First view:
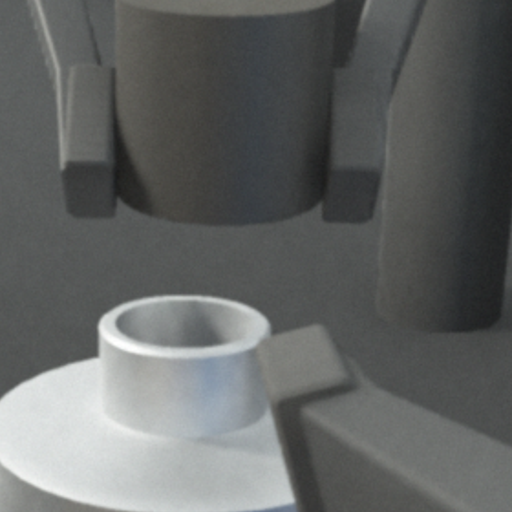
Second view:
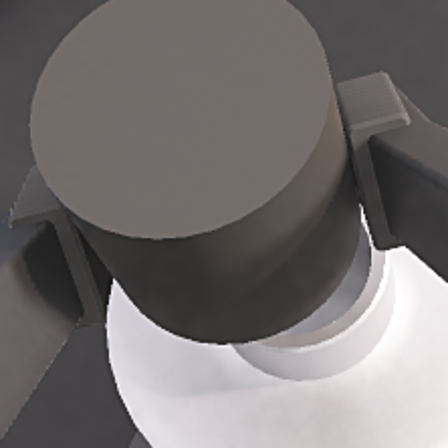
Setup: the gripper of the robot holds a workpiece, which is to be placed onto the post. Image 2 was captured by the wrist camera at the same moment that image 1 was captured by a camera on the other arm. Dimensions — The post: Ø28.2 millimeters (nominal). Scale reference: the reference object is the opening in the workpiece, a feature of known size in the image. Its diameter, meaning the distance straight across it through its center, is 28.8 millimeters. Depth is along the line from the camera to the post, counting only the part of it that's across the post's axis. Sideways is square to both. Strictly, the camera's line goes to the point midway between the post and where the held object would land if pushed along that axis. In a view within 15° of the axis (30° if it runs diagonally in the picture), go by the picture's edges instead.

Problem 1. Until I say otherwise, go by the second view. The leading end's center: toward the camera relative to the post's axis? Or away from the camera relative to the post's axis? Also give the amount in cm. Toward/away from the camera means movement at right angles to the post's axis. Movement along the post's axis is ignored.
toward, 0.17 cm
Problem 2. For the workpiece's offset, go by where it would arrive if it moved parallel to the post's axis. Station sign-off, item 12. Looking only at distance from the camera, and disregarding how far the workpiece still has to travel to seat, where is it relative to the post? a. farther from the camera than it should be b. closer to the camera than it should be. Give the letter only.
b
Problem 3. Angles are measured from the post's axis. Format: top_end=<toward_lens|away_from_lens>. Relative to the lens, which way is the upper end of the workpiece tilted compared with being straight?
top_end=away_from_lens
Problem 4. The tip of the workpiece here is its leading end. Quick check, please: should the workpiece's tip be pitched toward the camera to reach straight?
No
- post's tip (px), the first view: (185, 323)
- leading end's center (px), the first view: (219, 192)
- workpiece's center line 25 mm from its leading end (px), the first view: (224, 33)
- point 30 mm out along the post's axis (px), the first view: (188, 141)
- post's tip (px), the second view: (291, 258)
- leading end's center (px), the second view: (234, 224)
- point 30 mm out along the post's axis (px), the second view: (256, 167)
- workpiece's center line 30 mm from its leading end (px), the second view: (178, 102)
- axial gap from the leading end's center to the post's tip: 2.12 cm
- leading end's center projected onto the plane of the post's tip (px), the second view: (261, 283)
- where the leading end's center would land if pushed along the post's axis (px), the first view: (216, 318)
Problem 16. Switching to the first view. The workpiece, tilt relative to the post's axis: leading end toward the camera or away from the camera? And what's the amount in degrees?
away, 2°
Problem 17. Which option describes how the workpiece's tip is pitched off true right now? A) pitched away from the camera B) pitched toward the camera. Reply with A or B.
A
